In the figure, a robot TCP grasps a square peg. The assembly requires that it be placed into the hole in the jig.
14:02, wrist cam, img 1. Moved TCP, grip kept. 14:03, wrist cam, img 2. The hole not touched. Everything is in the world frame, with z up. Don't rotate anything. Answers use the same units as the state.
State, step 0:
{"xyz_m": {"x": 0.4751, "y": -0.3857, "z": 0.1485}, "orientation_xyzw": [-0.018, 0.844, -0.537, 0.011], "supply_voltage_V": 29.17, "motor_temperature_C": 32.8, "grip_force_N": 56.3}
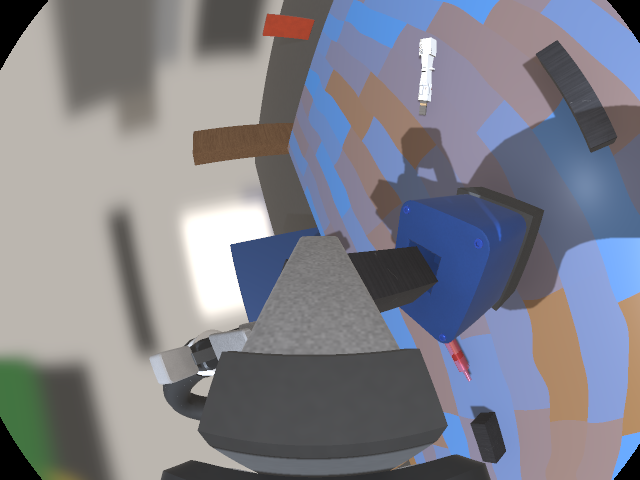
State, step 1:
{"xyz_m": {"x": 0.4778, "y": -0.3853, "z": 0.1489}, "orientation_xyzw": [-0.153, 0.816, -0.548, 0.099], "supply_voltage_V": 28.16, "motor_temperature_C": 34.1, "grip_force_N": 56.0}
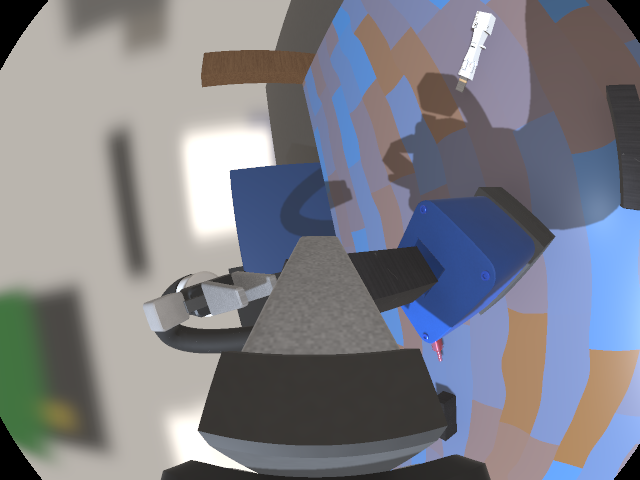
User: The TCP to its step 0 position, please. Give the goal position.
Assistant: {"x": 0.4751, "y": -0.3857, "z": 0.1485}
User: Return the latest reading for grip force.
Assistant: 56.0 N
